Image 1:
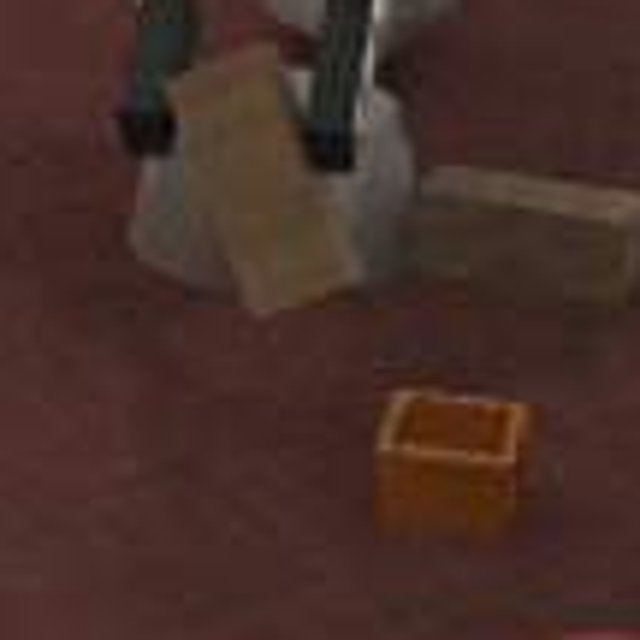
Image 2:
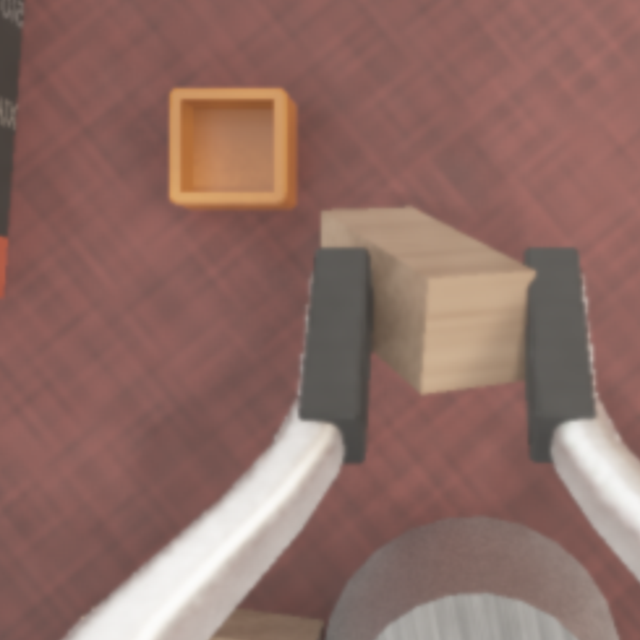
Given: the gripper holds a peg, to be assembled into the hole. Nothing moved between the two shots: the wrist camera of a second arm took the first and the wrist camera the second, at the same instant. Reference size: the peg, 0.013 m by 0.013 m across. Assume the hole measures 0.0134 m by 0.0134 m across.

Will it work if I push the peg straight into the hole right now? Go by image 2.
No. Tilt the peg's tail end 26.7° left and 17.1° up in the image, pivoting on its leading end. Shift the peg 20.4 mm left and 16.1 mm up in the image. Then slide it straight in.
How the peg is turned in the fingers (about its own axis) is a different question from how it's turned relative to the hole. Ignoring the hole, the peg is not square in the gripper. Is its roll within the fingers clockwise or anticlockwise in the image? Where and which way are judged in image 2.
Clockwise
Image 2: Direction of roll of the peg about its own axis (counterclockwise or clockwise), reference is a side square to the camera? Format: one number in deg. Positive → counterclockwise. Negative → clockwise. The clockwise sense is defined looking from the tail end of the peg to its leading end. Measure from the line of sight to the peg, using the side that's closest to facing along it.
34.5
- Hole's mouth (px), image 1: [453, 425]
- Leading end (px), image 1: [311, 299]
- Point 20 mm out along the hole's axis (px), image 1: [464, 273]
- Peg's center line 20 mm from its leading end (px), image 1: [255, 153]
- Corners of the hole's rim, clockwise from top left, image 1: [405, 395], [512, 407], [503, 455], [391, 443]
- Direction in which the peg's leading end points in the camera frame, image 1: [0.36, 0.93, 0.04]
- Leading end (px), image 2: [365, 255]
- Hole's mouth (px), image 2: [227, 145]
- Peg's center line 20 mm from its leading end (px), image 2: [429, 298]
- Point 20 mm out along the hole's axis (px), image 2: [192, 120]
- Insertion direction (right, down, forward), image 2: [-0.02, 0.03, 1.00]
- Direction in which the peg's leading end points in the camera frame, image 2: [-0.46, -0.27, 0.85]
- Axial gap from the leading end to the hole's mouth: 7.6 mm
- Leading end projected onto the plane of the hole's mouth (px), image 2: [369, 257]
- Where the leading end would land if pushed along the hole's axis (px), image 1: [308, 353]
